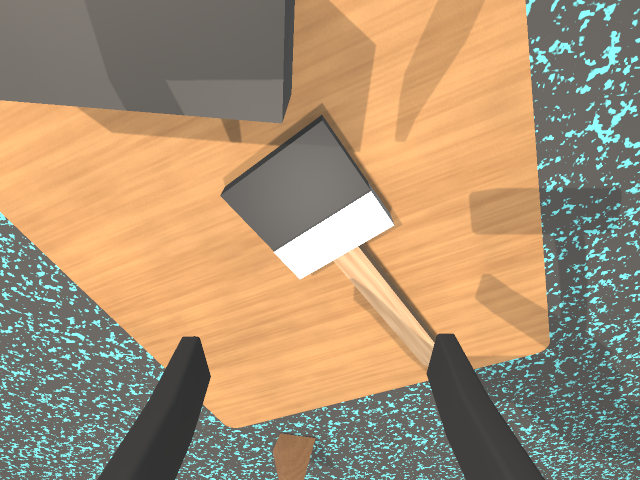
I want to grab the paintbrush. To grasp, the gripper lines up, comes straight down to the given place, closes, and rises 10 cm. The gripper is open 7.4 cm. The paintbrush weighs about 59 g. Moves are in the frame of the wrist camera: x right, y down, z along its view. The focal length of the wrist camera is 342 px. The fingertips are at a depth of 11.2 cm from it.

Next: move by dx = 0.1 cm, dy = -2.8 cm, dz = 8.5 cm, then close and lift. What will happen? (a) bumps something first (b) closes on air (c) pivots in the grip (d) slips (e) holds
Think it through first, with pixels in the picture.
Open fingertips: [257, 259] and [385, 257]
Their height above the table: 2.1 cm
Way in: clear.
Between the pads: nothing. They close 0.8 cm short of it.
Answer: b
